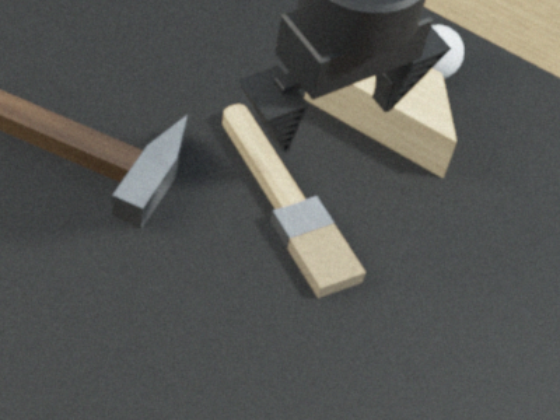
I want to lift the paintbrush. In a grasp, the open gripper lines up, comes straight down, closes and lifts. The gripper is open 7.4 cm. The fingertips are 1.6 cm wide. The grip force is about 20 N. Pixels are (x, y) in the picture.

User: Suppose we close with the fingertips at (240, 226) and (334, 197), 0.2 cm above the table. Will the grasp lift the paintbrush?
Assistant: Yes.
